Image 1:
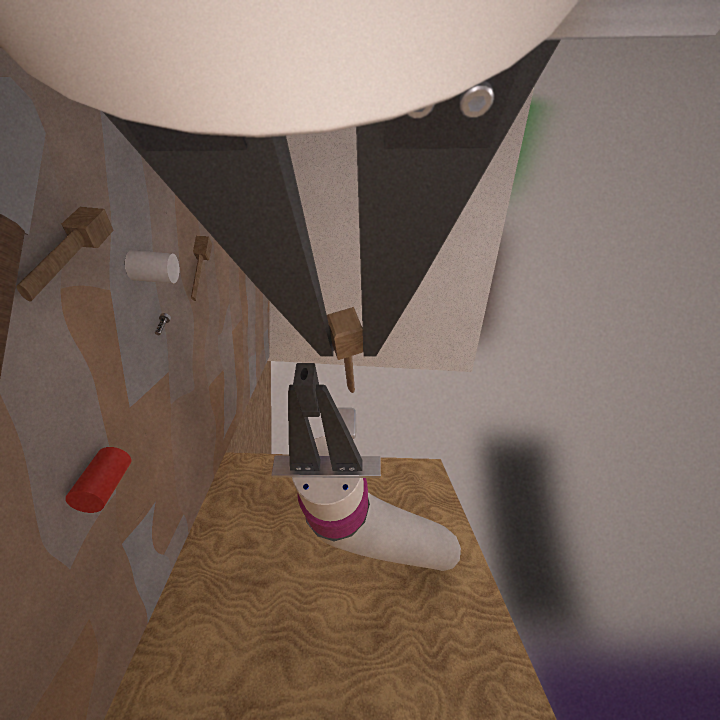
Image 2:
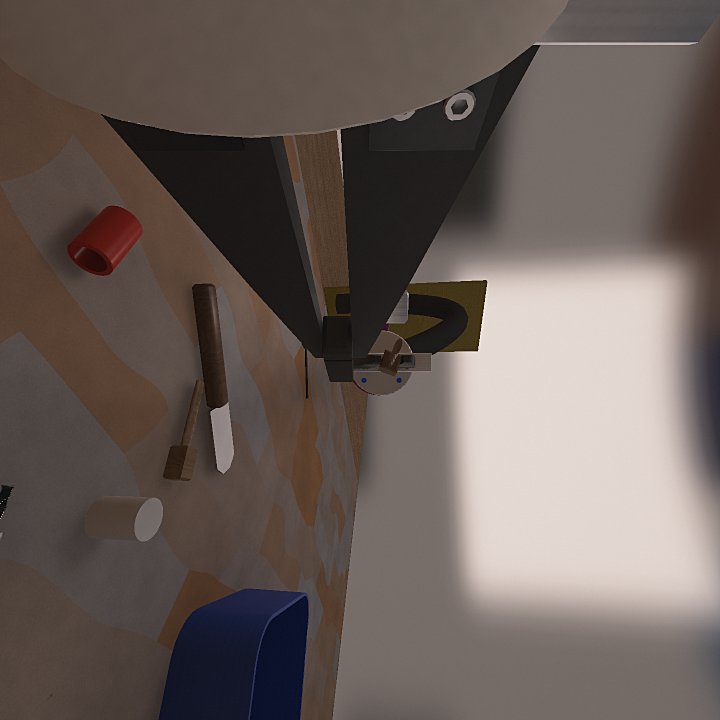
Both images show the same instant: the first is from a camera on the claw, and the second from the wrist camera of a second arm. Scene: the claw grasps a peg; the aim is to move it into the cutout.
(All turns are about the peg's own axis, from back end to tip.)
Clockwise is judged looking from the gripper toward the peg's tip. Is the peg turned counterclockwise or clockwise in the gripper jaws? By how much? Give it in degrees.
counterclockwise, 20 deg
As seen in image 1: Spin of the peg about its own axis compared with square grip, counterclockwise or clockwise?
counterclockwise
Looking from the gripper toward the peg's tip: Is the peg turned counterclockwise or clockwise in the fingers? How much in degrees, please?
counterclockwise, 20 deg
